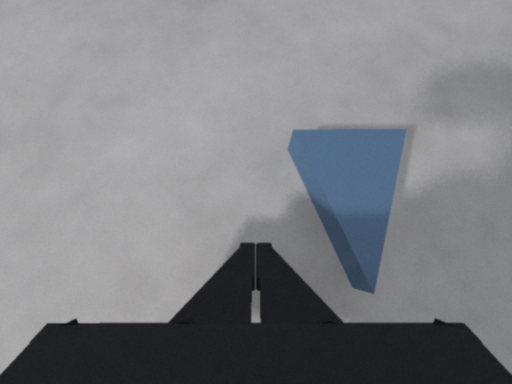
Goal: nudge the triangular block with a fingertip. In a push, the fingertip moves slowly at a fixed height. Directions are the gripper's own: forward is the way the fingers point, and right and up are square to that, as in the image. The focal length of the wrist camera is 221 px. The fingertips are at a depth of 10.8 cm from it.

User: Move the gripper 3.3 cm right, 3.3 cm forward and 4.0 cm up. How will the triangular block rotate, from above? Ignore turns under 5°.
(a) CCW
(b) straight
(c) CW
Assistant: c

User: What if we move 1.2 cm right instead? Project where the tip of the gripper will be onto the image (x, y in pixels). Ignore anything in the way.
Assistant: [279, 248]

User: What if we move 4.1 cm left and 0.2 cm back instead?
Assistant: [170, 250]

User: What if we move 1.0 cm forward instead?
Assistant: [255, 236]
